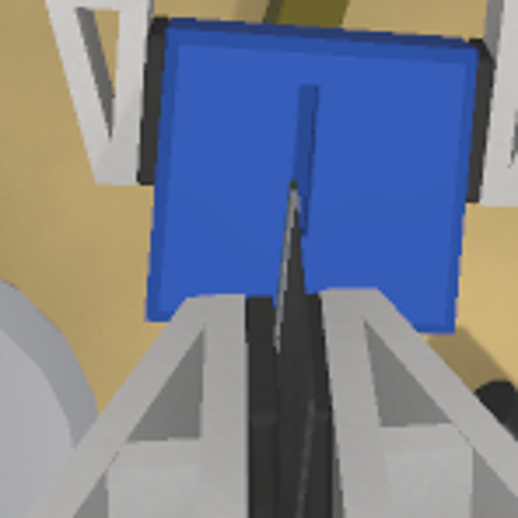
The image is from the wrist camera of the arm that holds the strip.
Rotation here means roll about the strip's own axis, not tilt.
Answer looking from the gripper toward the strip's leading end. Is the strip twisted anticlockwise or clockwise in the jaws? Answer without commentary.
Clockwise
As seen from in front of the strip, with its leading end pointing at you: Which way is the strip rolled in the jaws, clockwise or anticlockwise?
Anticlockwise
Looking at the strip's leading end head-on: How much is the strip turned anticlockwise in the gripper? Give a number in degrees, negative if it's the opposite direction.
+7
